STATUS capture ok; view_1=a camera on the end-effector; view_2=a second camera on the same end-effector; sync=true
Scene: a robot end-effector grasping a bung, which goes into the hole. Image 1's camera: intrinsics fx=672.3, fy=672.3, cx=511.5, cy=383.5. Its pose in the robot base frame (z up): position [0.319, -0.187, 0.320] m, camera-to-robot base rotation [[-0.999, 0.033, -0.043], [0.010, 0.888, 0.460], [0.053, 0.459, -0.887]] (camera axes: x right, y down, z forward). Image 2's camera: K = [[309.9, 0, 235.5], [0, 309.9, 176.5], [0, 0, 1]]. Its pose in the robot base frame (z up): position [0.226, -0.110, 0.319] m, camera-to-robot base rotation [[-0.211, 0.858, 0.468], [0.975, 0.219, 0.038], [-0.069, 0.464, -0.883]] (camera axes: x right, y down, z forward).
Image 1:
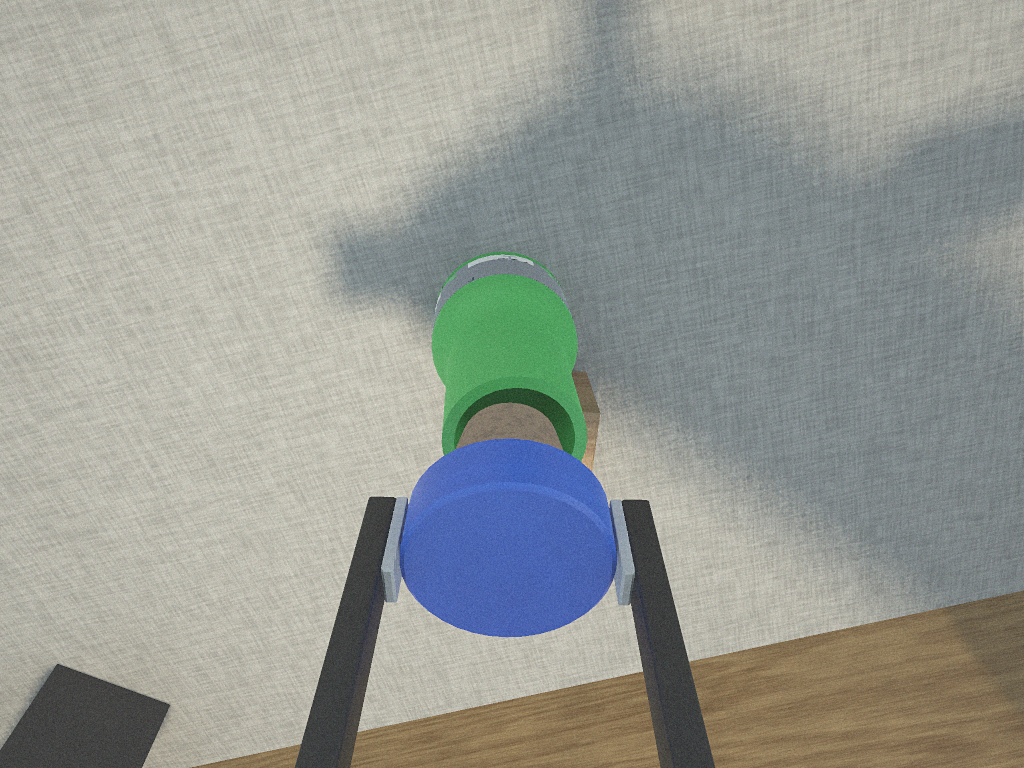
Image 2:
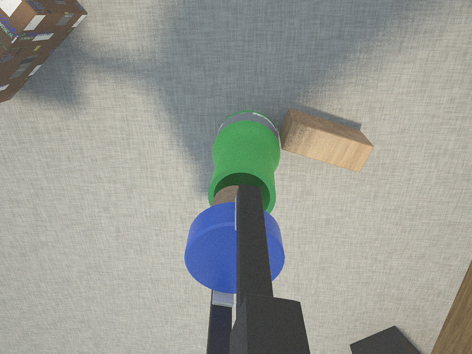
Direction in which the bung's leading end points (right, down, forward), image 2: [0.00, -0.53, 0.85]
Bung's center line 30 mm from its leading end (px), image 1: [508, 532]
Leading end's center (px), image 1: [509, 442]
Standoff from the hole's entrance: 4.8 mm
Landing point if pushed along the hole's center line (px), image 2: [235, 198]
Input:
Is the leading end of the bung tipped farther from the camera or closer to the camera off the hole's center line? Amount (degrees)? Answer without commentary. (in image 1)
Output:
Closer, 4°
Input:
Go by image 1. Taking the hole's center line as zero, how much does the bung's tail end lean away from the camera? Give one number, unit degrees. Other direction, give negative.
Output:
4
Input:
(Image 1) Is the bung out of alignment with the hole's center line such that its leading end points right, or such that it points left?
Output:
Right
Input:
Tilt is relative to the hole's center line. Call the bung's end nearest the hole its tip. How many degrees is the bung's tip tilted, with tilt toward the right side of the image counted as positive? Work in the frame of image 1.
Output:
4°
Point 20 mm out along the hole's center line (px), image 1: [520, 490]
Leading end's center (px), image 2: [235, 203]
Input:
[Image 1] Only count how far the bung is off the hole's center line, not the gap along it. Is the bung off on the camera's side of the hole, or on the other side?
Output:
the camera's side
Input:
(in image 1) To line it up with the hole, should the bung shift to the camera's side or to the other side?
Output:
the other side
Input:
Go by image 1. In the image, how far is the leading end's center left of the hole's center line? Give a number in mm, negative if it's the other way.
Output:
1.3
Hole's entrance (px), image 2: [241, 197]
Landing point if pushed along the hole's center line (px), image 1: [508, 431]
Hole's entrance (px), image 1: [514, 441]
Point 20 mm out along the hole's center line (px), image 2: [239, 219]
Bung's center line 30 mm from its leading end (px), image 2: [234, 245]
